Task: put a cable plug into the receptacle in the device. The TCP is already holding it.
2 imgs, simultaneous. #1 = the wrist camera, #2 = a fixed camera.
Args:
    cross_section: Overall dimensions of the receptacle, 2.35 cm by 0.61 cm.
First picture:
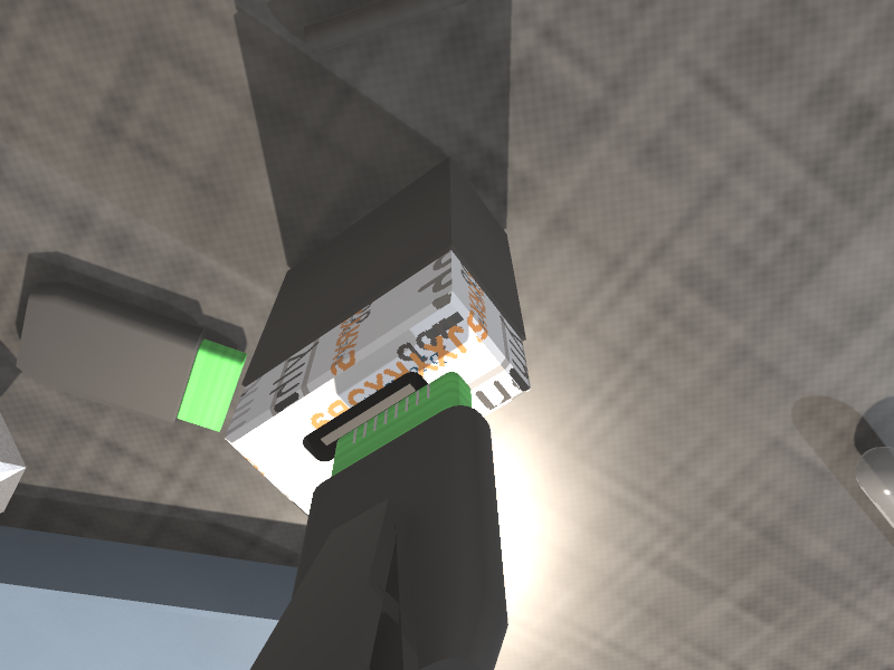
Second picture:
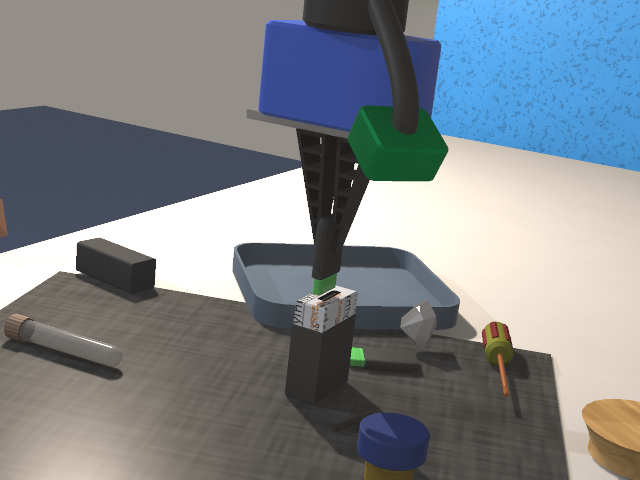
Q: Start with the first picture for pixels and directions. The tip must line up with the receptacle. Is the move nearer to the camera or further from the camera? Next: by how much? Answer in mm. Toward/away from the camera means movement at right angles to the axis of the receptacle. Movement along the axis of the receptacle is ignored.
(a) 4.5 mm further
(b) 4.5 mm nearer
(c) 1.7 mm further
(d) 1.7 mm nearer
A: a
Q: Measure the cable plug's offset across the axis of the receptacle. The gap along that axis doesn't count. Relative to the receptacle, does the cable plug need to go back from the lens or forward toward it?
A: Back from the lens, 4.5 mm.
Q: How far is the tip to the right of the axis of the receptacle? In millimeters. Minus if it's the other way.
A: 5.5
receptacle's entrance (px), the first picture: (366, 418)
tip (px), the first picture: (402, 417)
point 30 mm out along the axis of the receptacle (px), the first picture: (347, 556)
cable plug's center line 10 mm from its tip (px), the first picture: (400, 459)
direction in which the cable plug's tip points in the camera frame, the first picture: [-0.01, -0.50, 0.86]
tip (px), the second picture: (324, 290)
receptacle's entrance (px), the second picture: (329, 295)
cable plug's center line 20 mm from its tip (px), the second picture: (327, 260)
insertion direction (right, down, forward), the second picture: [-0.11, 0.96, 0.27]
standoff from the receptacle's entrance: 5.1 mm
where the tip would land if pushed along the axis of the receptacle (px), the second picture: (323, 298)
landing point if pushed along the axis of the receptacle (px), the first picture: (404, 398)
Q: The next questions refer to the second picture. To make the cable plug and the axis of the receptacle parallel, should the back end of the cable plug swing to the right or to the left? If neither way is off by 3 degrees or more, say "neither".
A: neither
